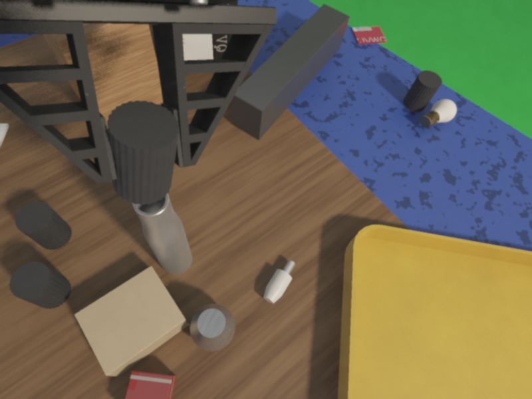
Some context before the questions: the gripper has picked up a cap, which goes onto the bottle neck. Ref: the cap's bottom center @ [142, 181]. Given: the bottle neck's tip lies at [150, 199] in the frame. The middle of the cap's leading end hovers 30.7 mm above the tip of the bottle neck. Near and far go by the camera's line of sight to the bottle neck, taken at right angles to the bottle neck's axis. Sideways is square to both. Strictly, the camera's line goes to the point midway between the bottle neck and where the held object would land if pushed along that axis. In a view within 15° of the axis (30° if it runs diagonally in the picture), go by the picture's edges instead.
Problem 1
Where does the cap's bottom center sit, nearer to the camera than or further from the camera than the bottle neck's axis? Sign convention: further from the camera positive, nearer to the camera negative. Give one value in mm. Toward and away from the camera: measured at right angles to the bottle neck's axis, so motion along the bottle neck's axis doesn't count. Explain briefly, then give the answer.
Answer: Bottom at [142, 181], bottle neck at [150, 199]
Gap along the axis ≈ 30.7 mm
Pushed straight on, it lands at [157, 215]
Its miss has a component of 16.6 px nearer to the camera
Scale that way ≈ 1.89 px/mm
Offset = 16.6 / 1.89 = 8.8 mm
Answer: -8.8
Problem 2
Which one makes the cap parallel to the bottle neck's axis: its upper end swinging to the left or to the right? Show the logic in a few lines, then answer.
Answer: Bottom at [142, 181]
30 mm back along its center line: [144, 126]
If it were straight, that would be at [121, 132]
The difference has a component of 23.8 px to the right
At about 3.31 px/mm, that's 23.8 / 3.31 = 7.2 mm
Its upper end leans asin(7.2 / 30) = 14° that way, so its bottom points to the left
Answer: Left
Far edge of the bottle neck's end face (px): [144, 185]
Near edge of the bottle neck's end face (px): [156, 214]
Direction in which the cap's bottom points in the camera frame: [-0.29, 0.55, 0.78]
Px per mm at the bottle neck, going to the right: 2.2
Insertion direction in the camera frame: [-0.09, 0.46, 0.88]
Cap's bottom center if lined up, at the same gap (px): [135, 163]
